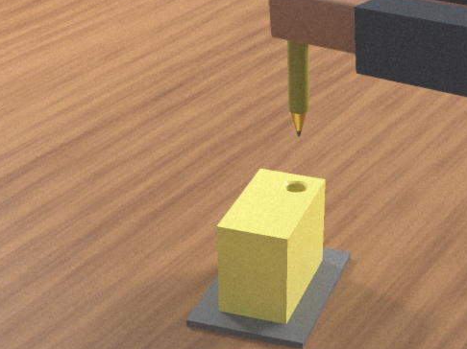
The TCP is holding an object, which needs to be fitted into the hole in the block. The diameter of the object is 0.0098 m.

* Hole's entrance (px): [295, 186]
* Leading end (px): [298, 136]
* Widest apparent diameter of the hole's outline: 21 px
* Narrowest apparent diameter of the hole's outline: 10 px
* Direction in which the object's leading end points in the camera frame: [-0.03, 0.82, 0.58]
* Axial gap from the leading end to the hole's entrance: 30 mm
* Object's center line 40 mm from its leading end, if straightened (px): [300, 57]
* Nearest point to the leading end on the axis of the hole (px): [297, 132]
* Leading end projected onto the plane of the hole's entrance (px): [297, 190]
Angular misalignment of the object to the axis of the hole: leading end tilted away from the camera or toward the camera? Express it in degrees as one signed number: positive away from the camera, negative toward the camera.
+2
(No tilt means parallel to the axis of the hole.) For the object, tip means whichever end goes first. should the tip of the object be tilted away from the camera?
no
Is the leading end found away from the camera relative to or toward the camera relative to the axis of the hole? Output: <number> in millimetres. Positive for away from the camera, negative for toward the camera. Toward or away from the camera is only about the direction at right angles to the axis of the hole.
-4
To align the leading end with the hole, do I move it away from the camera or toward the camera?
Away
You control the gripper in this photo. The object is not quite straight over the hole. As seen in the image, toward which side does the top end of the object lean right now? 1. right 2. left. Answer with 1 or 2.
2
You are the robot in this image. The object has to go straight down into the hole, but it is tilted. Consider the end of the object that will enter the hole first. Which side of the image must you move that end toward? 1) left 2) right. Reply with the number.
1
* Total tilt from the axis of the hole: 3°
